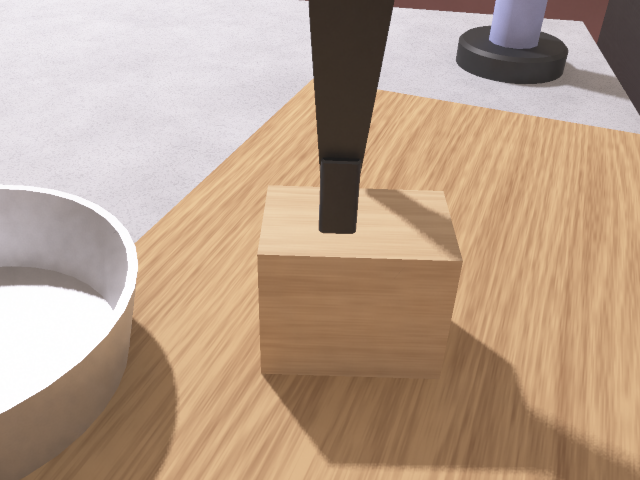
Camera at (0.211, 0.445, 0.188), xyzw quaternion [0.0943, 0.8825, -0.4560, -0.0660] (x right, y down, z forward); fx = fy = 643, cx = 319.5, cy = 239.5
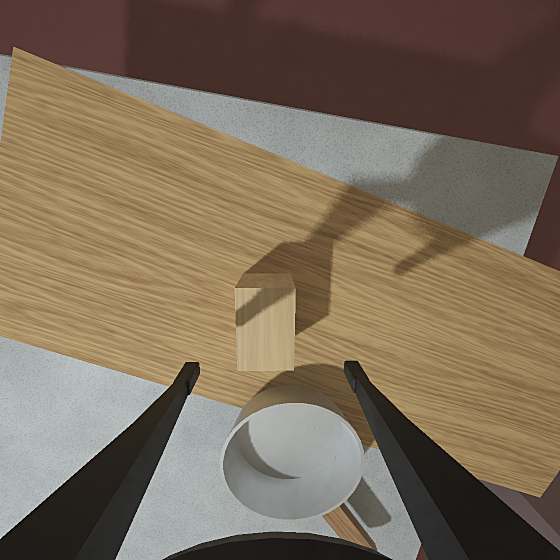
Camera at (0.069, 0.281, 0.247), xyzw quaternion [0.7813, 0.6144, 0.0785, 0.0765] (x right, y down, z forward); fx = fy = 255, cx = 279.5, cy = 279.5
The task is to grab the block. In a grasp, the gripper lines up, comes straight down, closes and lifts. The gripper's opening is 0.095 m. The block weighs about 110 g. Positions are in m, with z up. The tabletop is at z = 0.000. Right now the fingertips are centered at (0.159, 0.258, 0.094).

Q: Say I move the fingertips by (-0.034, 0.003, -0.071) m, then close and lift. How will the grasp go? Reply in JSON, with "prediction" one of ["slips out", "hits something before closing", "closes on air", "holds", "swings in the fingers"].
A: {"prediction": "holds"}

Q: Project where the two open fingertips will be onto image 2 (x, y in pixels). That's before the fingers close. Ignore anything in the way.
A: (213, 290) and (318, 290)

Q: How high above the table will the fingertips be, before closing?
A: 0.024 m
